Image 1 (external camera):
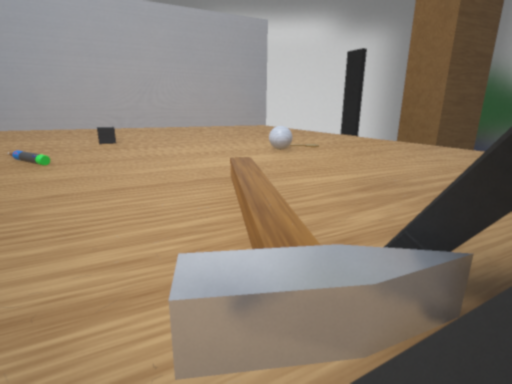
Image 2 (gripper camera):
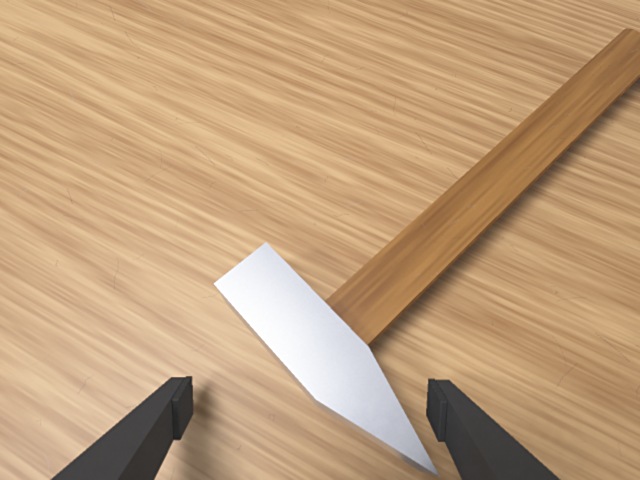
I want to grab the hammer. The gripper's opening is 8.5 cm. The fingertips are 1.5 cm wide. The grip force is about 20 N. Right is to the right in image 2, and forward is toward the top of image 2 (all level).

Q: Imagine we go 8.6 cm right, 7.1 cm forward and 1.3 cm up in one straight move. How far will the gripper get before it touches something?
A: About 2.7 cm
